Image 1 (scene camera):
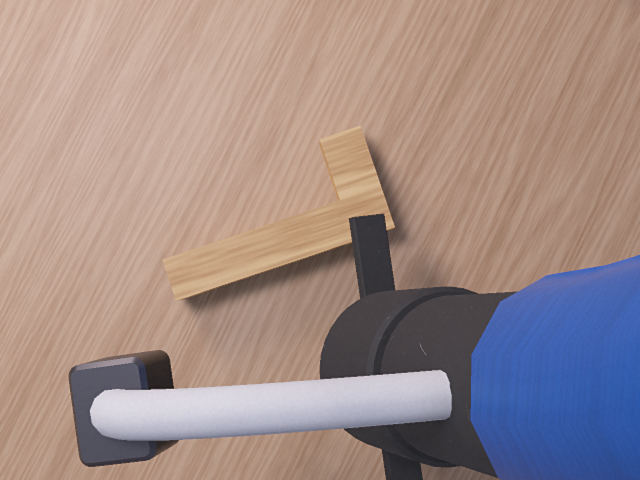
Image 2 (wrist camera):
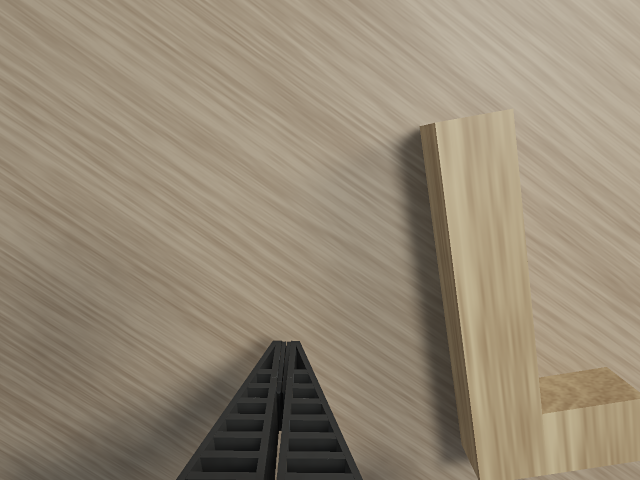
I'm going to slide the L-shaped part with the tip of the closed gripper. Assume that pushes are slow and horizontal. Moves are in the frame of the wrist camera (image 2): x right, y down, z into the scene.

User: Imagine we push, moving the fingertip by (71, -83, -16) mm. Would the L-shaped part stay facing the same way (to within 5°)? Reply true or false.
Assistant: false

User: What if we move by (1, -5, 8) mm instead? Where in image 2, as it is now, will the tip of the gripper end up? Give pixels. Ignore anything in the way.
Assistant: (292, 337)

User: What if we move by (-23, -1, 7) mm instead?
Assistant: (215, 351)

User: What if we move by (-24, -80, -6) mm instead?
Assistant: (204, 92)

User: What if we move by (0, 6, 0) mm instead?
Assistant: (287, 380)
